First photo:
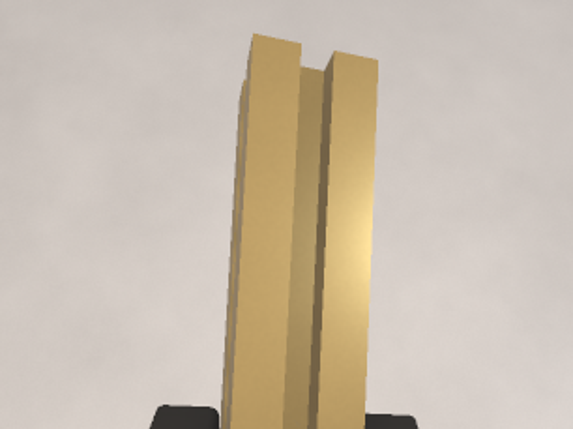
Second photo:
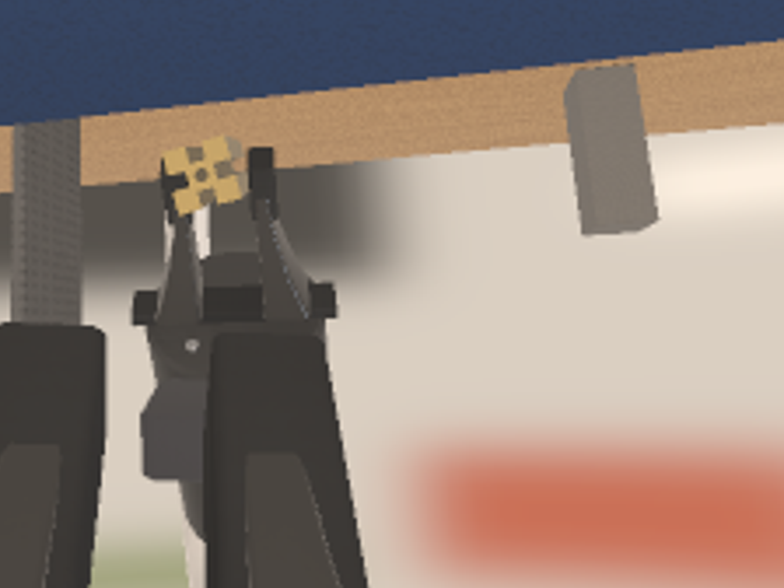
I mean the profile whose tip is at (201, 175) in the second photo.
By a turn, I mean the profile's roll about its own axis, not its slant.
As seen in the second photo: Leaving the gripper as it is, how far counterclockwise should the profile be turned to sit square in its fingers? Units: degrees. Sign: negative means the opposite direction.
-12
